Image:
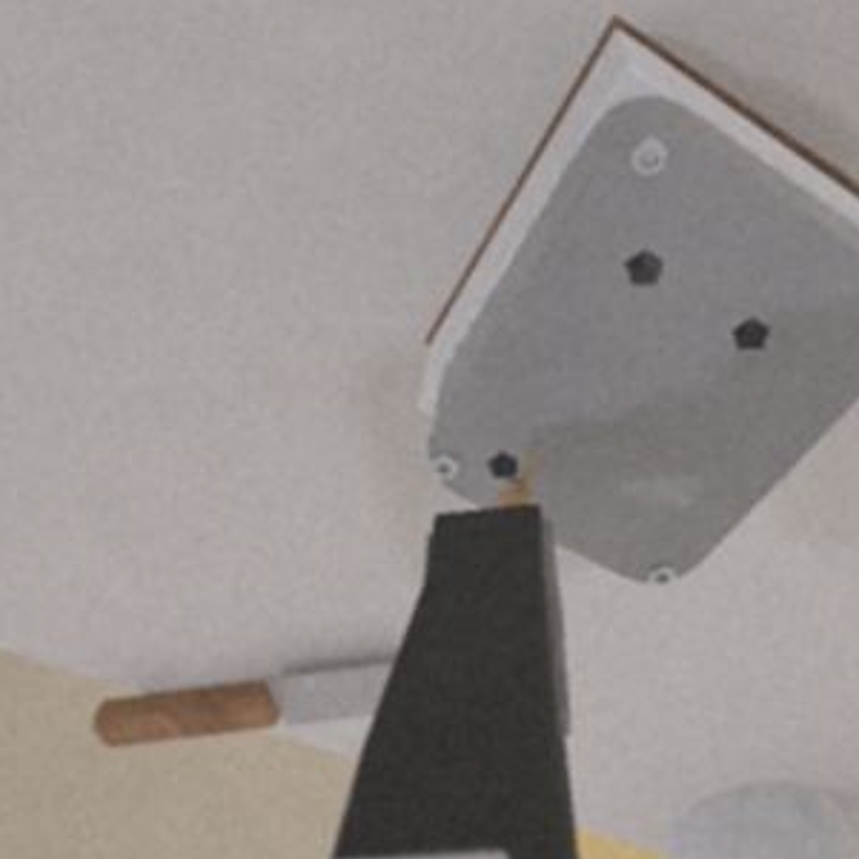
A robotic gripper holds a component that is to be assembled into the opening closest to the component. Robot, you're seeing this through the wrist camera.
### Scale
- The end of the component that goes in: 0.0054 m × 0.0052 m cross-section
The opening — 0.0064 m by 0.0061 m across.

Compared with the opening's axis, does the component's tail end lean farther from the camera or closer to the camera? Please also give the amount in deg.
Unclear from this view: somewhere between 12.0° closer and 19.0° farther. A closer look or another angle would help.
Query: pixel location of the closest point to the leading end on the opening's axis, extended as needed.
(502, 483)
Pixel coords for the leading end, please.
(514, 487)
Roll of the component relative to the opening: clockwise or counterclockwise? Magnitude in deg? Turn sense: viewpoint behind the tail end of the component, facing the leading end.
Can't tell exactly from this view: somewhere between 2.0° counterclockwise and 31.0° counterclockwise. I'd look again from closer, or from another side.
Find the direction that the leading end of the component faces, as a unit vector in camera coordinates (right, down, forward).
[0.12, -0.58, 0.81]
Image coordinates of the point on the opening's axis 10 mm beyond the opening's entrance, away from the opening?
(501, 497)
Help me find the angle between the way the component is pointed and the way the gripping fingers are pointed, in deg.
8.0
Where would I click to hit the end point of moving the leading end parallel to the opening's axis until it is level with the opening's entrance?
(515, 470)
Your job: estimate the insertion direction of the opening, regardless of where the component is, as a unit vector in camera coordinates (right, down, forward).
[0.04, -0.63, 0.78]
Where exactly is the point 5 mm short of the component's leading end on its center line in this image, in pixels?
(511, 502)
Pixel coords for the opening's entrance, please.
(503, 466)
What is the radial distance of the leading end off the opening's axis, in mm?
2
